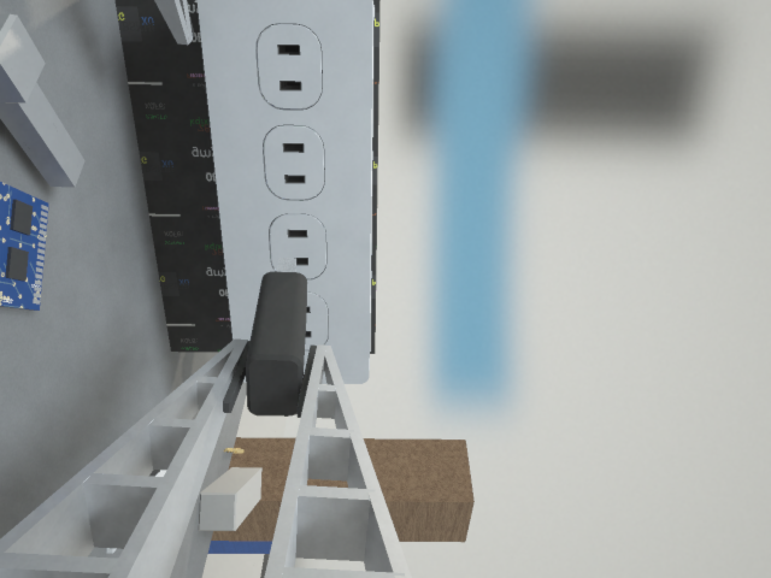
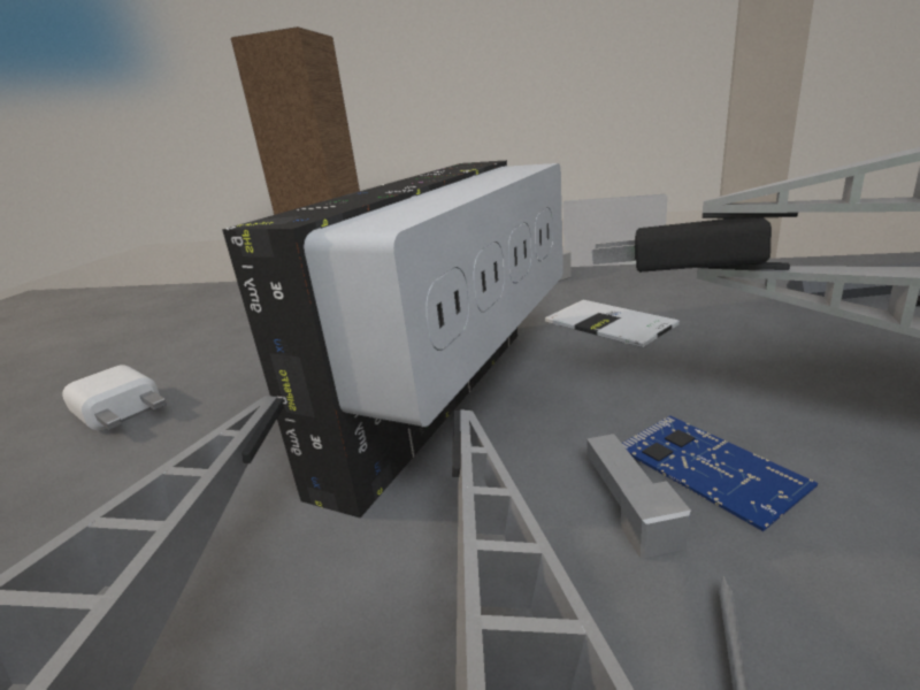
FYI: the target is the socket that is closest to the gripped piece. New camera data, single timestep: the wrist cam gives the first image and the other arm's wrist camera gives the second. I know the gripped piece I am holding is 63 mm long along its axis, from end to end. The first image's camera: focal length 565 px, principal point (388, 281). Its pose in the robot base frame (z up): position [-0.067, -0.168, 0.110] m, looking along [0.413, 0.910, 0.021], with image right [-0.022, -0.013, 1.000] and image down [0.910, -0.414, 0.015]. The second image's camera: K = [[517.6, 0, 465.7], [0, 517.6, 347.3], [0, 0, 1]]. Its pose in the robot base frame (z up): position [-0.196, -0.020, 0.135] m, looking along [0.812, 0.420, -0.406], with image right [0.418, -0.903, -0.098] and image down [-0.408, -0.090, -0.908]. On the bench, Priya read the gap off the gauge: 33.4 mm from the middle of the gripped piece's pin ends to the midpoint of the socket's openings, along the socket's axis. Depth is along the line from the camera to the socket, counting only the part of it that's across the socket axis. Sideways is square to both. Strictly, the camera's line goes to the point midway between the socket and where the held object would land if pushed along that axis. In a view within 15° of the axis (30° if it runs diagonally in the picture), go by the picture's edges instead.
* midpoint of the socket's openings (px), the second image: (520, 252)
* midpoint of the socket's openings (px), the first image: (298, 247)
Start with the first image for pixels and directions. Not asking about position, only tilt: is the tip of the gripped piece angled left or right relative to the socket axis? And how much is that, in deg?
left, 7°
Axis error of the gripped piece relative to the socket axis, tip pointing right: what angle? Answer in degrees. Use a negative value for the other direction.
-7
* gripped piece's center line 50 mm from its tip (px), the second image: (726, 241)
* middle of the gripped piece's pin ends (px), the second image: (593, 253)
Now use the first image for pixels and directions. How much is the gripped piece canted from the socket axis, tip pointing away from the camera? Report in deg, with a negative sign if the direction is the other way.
-5
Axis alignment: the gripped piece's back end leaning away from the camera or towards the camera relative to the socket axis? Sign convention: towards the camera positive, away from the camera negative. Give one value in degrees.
-5
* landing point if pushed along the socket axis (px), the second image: (518, 252)
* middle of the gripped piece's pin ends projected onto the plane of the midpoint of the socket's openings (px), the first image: (299, 242)
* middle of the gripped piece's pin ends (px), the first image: (287, 273)
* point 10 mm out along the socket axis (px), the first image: (294, 256)
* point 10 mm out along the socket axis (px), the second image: (541, 253)
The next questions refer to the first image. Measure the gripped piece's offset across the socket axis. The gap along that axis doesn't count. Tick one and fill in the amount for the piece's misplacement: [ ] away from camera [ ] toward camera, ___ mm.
Toward camera, 2.5 mm
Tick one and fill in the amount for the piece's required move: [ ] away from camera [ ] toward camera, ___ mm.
Away from camera, 2.5 mm
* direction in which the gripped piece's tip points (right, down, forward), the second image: [-0.94, 0.03, 0.35]
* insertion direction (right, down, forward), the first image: [-0.01, -0.41, 0.91]
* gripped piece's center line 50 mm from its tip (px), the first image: (277, 358)
